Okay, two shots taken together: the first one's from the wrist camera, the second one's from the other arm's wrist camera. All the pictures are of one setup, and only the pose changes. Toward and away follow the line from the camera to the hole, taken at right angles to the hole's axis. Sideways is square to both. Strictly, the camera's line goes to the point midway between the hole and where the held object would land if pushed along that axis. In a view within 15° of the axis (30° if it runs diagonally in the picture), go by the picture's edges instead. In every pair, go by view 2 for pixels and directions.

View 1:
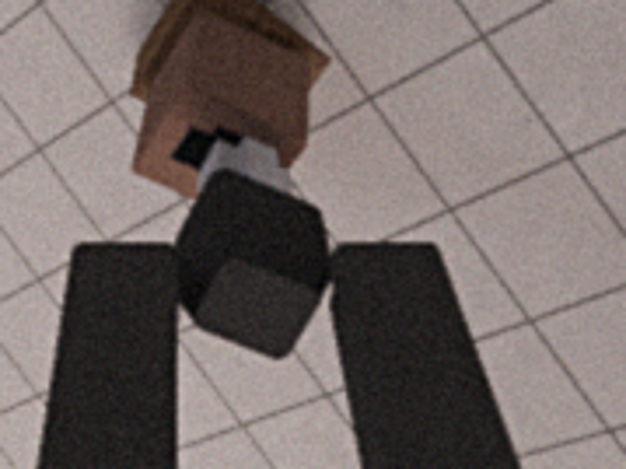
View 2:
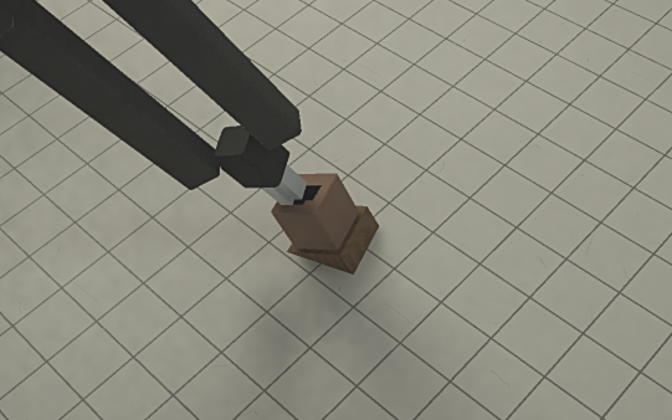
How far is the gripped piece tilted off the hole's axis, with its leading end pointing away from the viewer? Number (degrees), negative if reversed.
11

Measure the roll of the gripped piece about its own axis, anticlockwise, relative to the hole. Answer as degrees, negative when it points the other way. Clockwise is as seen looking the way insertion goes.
1

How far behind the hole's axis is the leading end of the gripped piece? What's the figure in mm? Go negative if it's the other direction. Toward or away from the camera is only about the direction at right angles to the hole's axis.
2
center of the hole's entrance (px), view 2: (303, 192)

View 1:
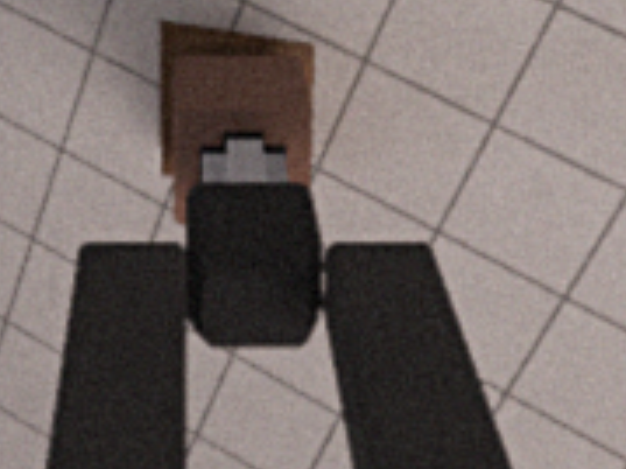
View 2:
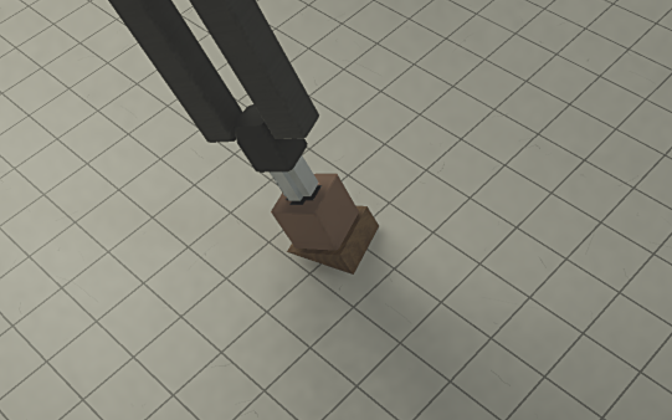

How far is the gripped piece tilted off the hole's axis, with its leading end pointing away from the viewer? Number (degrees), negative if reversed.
0

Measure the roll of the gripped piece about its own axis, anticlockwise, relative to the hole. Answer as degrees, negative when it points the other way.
0

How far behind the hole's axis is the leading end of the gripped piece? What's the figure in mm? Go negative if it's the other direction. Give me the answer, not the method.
0
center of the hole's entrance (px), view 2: (303, 192)

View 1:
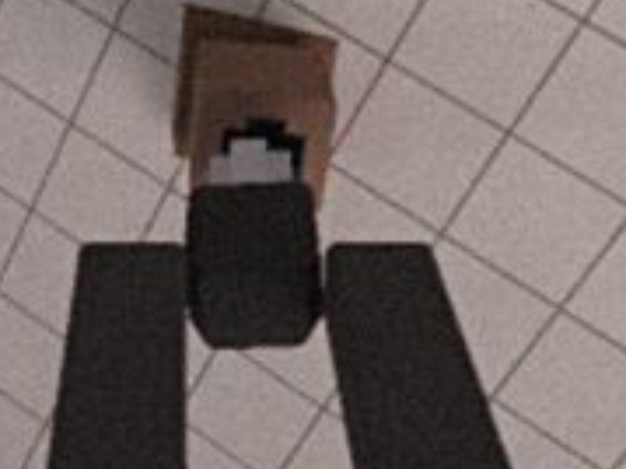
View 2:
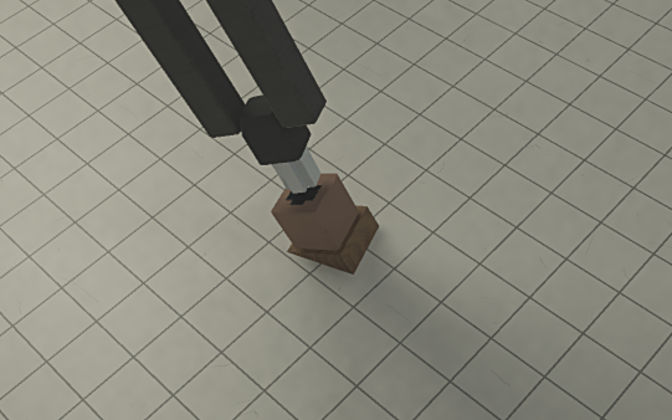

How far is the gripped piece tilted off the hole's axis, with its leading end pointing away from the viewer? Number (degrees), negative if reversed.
2

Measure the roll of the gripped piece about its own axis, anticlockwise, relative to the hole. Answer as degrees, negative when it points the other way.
10
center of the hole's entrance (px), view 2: (303, 192)
